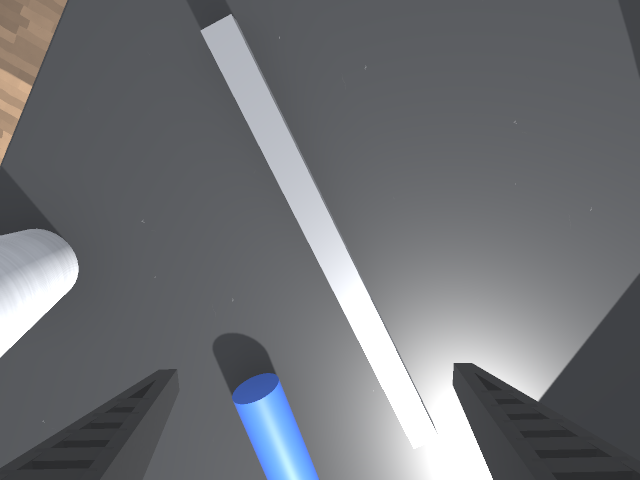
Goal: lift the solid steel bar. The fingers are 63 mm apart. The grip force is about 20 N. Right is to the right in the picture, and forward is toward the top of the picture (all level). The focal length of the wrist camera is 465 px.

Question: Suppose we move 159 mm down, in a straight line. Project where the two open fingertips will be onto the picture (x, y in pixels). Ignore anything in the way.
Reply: [259, 224] and [372, 222]

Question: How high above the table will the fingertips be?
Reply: 13 mm

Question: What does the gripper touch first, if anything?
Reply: Nothing
